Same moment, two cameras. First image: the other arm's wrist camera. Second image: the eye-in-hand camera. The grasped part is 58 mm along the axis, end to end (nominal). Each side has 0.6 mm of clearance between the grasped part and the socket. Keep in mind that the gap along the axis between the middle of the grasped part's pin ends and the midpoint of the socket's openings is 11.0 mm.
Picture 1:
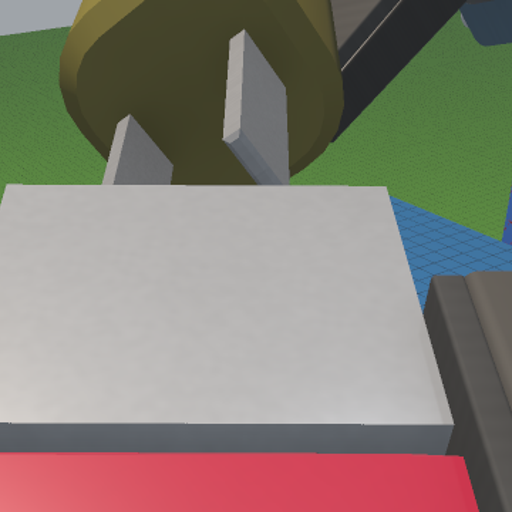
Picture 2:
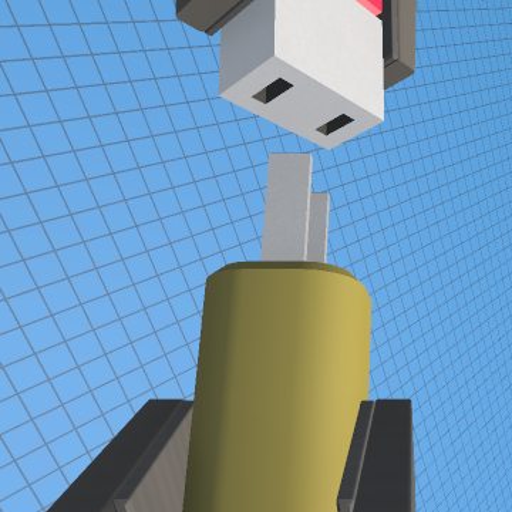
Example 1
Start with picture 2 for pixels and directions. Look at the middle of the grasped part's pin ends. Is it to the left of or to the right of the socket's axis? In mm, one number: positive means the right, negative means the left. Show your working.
Leading end at (301, 174), socket at (305, 108)
Gap along the axis ≈ 11.0 mm
Pushed straight in, it lands at (302, 114)
Its miss has a component of 2.9 px to the left
Scale that way ≈ 6.21 px/mm
Offset = 2.9 / 6.21 = 0.5 mm
So: -0.5
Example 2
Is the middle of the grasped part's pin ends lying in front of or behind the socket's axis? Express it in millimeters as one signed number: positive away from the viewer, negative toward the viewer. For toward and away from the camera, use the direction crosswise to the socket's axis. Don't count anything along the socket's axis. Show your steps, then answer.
Picture 2: leading end at (301, 174), socket at (305, 108)
Picture 1: leading end at (187, 215), socket at (196, 285)
Let g be the gap along the axis, d the offset away from picture 2's camera, and s the offset to the right in picture 2
s ≈ -0.5 mm
In picture 2 it looks 10.2 mm out along the axis: 0.84 g + 0.54 d = 10.2
In picture 1 it looks 5.2 mm out along the axis: 0.59 g - 0.63 d + 0.49 s = 5.2
Solving: g = 11.0 mm, d = 1.7 mm
So: 1.7
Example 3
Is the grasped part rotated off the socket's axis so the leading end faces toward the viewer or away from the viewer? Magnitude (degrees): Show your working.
If it were straight, the grasped part would be seen about 63° from end-on
It's seen about 62° from end-on
Its rear end leans 63 - 62 = 1° toward the viewer, so its leading end points away from the viewer
So: 1° away
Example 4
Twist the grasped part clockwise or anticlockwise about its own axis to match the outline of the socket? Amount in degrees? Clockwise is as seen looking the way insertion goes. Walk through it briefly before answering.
Across its leading end, its midline runs from (282, 174) to (320, 174)
Matched to the socket, that would run from (289, 180) to (314, 168)
So it's rolled about 38° clockwise
So: 38° anticlockwise
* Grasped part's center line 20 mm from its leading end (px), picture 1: (201, 98)
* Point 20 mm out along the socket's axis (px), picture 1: (196, 136)
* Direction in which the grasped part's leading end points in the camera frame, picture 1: [-0.06, 0.70, -0.71]
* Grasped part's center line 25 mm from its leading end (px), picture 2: (292, 321)
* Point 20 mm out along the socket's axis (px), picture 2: (304, 222)
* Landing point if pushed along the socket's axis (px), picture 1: (185, 305)
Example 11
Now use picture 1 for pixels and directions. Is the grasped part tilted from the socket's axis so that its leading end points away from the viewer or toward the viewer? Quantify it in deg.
1° toward
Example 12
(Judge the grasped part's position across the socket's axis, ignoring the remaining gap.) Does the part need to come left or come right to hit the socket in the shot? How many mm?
Right, 0.7 mm
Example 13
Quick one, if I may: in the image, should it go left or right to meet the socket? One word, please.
right
